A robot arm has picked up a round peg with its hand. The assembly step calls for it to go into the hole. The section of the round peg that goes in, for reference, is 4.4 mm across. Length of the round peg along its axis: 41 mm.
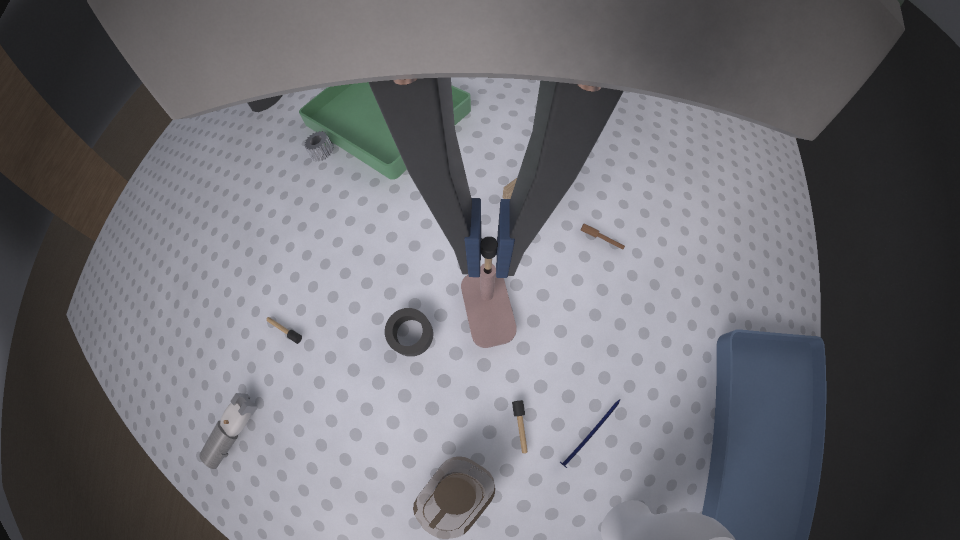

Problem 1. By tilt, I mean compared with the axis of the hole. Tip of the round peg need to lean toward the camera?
Yes
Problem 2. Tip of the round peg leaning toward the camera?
No
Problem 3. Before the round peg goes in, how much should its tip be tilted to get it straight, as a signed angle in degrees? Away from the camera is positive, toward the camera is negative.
-7°
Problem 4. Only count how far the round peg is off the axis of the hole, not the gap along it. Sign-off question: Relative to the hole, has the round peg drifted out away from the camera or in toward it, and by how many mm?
In toward the camera, 2.9 mm
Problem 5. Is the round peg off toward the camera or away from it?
toward
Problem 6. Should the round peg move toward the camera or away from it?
away
